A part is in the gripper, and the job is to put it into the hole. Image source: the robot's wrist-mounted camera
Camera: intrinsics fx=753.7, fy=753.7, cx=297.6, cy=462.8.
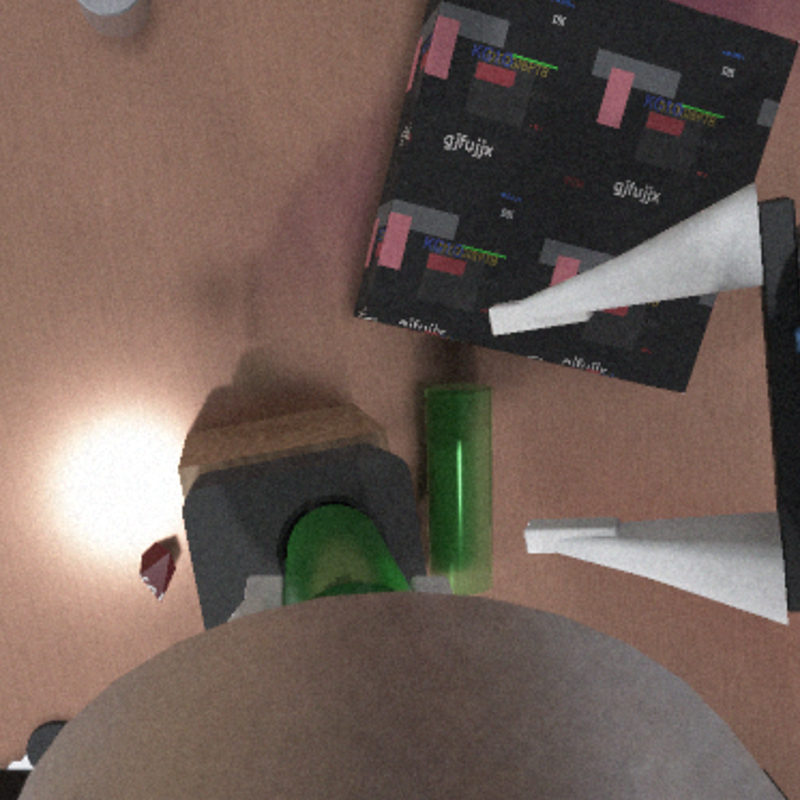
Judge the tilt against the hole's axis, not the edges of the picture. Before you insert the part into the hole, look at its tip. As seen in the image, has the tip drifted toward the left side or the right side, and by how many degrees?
The right side, 4 degrees
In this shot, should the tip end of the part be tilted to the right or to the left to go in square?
It should be tilted to the left.
